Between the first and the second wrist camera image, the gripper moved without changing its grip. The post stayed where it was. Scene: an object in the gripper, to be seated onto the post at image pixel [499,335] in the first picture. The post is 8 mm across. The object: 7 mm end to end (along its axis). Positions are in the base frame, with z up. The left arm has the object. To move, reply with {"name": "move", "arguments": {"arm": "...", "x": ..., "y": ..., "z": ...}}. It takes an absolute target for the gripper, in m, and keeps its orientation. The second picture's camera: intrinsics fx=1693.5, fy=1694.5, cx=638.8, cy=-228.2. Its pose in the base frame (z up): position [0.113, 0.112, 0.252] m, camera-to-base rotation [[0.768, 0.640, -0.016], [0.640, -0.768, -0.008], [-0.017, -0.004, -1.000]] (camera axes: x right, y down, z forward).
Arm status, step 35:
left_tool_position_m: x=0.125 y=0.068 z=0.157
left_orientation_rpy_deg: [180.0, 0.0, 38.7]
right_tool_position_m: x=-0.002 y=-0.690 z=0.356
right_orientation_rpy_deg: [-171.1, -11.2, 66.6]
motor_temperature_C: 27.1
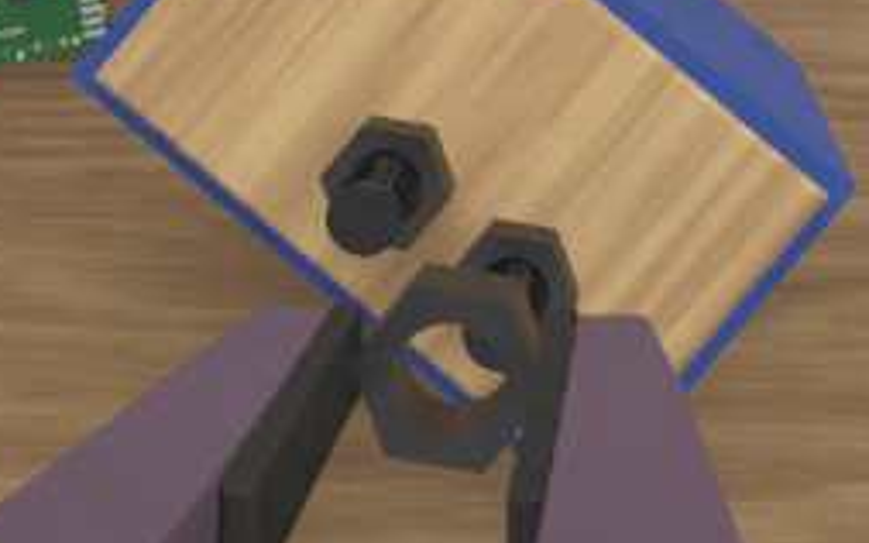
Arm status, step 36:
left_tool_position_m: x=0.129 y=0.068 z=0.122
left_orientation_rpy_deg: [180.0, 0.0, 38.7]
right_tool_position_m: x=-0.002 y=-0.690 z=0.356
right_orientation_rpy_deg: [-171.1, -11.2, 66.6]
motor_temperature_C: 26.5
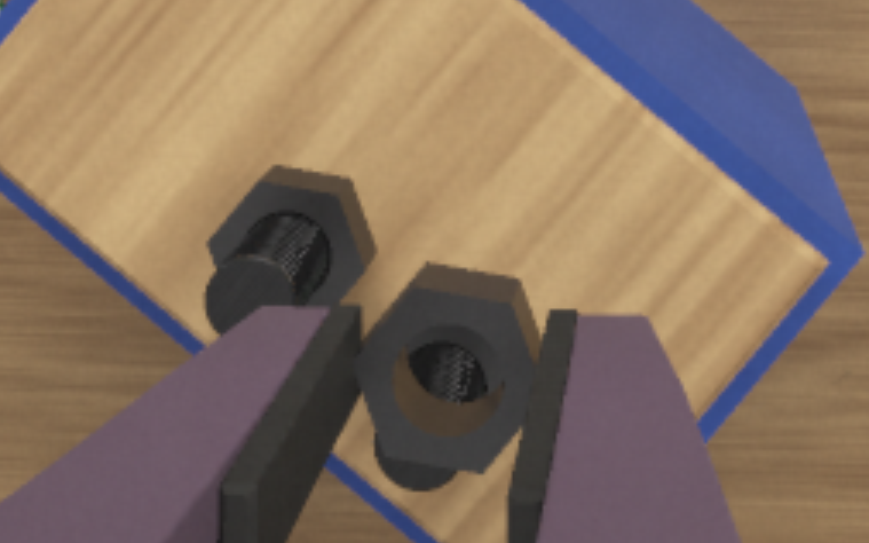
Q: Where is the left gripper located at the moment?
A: x=0.129 y=0.068 z=0.122
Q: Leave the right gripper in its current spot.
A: {"name": "move", "arguments": {"arm": "right", "x": -0.002, "y": -0.690, "z": 0.356}}
